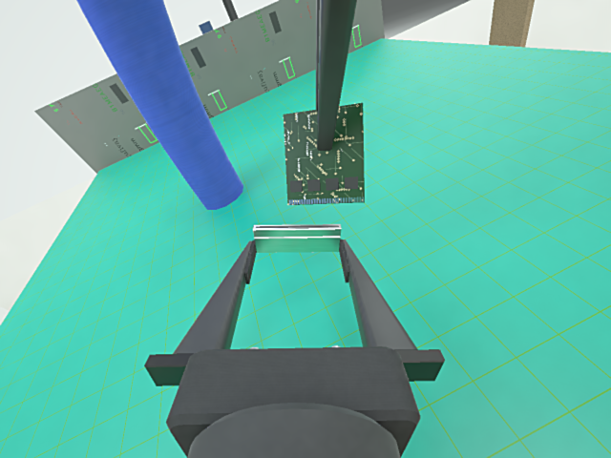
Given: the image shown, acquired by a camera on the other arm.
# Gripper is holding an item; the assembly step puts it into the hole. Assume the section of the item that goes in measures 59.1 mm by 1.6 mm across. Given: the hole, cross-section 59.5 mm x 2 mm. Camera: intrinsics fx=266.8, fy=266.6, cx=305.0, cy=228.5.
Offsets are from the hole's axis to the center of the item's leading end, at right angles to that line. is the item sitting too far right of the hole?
yes

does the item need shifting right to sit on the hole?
no

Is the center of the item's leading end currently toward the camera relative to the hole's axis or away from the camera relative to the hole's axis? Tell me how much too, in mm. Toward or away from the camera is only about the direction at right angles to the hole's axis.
18.9 mm away

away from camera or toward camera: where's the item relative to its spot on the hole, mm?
away from camera, 18.9 mm

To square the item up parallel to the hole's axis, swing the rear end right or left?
right

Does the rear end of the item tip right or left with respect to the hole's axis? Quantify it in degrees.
3 degrees left

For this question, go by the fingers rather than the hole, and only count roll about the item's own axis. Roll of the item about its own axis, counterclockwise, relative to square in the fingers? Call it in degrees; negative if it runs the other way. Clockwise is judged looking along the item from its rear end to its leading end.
-16

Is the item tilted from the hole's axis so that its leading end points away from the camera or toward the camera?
toward

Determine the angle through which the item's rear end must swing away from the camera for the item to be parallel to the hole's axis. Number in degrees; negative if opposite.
-33

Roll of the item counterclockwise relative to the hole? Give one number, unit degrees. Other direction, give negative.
-18

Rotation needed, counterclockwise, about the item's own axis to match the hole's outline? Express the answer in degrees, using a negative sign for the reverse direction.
+18

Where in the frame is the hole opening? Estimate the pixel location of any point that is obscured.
[297, 226]

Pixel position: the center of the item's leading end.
[324, 203]

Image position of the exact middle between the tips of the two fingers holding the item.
[323, 141]

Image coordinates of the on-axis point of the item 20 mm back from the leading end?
[323, 177]

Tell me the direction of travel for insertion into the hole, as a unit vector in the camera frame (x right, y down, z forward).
[0.00, 0.77, 0.64]

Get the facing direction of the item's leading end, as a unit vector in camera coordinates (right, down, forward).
[0.04, 0.99, 0.11]

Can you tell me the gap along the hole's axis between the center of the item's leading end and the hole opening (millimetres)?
7.2

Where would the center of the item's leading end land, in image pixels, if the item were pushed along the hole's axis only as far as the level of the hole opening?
[324, 211]
